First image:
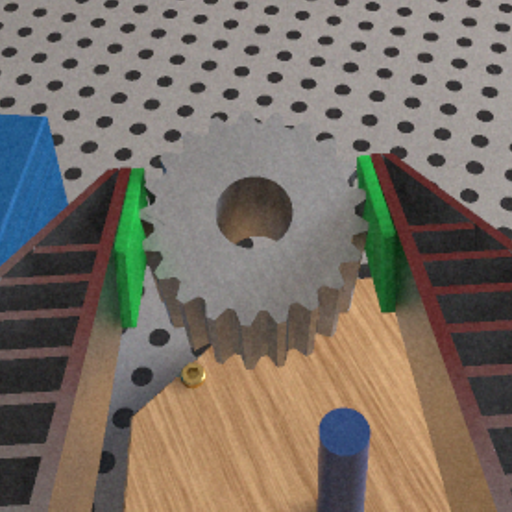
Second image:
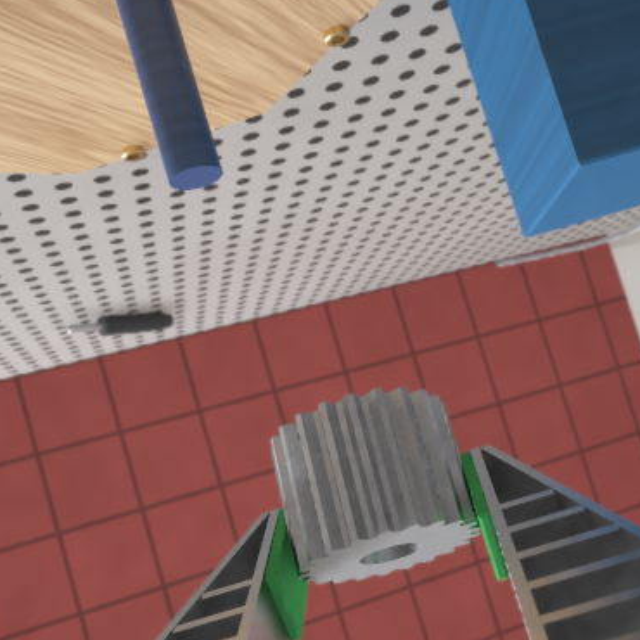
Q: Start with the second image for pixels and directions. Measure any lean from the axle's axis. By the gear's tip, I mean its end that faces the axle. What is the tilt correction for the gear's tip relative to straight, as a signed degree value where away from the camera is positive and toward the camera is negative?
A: -18°

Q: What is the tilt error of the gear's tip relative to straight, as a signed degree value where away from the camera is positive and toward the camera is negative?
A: +18°

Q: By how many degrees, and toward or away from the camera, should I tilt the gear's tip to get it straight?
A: 18 degrees, toward the camera.

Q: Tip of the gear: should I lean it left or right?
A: Left.

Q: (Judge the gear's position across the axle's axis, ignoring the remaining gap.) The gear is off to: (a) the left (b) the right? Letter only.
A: b

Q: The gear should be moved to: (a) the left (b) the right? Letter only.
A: a

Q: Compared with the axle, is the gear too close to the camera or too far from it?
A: Too close

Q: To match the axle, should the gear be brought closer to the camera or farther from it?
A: Farther

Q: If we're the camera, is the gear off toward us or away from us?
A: toward us
